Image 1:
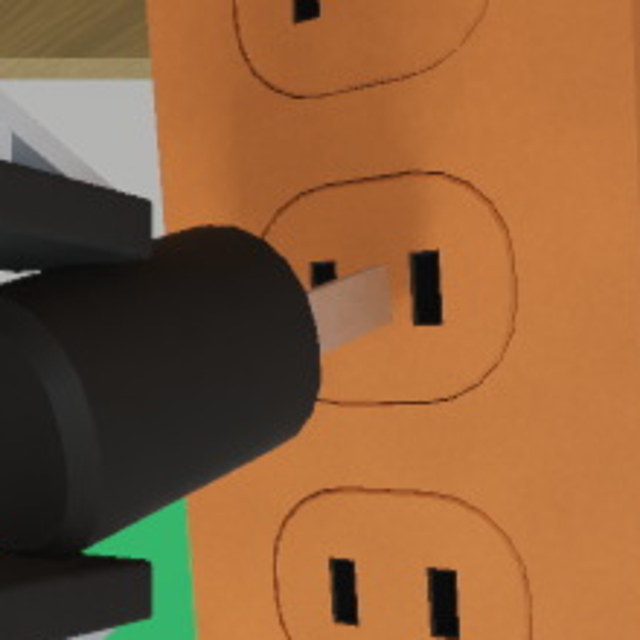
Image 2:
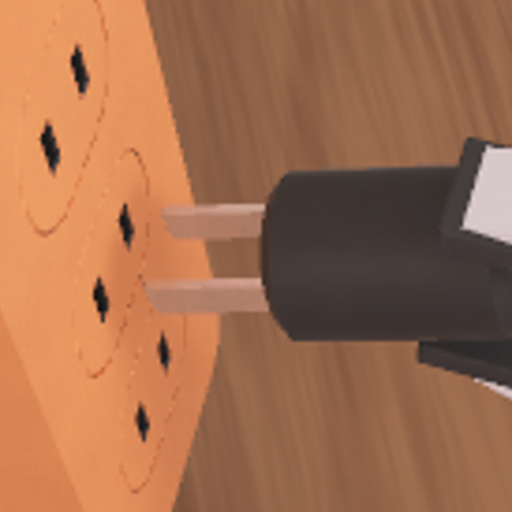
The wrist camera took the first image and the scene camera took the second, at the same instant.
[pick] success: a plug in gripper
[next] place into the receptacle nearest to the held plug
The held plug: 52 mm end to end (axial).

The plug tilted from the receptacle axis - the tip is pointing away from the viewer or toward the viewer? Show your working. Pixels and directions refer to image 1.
Tip at (335, 295)
50 mm back along its center line: (4, 429)
If it were straight, that would be at (23, 330)
The difference has a component of 37.6 px away from the viewer
At about 8.52 px/mm, that's 37.6 / 8.52 = 4.4 mm
Its back end leans asin(4.4 / 50) = 5° that way, so its tip points toward the viewer
Final answer: toward
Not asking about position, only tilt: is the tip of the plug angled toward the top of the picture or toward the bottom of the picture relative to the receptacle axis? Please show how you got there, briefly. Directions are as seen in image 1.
Tip at (335, 295)
50 mm back along its center line: (4, 429)
If it were straight, that would be at (23, 330)
The difference has a component of 98.8 px toward the bottom of the picture
At about 12.19 px/mm, that's 98.8 / 12.19 = 8.1 mm
Its back end leans asin(8.1 / 50) = 9° that way, so its tip points toward the top of the picture
Final answer: up
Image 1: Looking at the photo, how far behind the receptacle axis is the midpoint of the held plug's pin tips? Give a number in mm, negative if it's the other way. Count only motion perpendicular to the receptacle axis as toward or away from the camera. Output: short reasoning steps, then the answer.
Image 1: tip at (335, 295), receptacle at (373, 292)
Image 2: tip at (158, 260), receptacle at (114, 262)
Let g be the gap along the axis, d the offset away from image 1's camera, and s the offset downward in image 1
s ≈ -0.1 mm
In image 1 it looks 4.2 mm out along the axis: 0.46 g + 0.89 d = 4.2
In image 2 it looks 6.2 mm out along the axis: 0.96 g + 0.14 d - 0.26 s = 6.2
Solving: g = 6.2 mm, d = 1.5 mm
Final answer: +1.5
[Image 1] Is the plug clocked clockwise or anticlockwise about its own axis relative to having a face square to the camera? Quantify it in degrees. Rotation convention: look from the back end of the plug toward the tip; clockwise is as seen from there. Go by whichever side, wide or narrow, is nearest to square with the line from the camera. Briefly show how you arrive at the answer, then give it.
Across its tip, its midline runs from (330, 268) to (339, 323)
Square to the camera, that would run from (324, 269) to (345, 321)
So it's rolled about 15° clockwise
Final answer: clockwise, 15°
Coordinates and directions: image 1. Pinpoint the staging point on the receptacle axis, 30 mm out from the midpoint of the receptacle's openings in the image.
(225, 309)
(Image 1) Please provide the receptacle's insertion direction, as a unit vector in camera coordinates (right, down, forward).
[0.68, -0.14, 0.72]
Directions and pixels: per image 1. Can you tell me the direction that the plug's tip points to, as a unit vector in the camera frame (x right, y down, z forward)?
[0.71, -0.30, 0.64]
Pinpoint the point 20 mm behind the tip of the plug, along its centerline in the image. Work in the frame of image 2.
(291, 256)
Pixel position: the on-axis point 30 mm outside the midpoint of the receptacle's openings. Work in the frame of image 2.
(317, 291)
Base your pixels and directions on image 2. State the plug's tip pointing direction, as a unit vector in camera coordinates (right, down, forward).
[-0.96, 0.05, 0.28]
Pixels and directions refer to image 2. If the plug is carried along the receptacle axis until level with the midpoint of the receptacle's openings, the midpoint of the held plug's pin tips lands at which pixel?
(117, 254)
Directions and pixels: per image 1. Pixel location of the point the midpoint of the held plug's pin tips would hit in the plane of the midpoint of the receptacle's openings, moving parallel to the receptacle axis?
(361, 292)
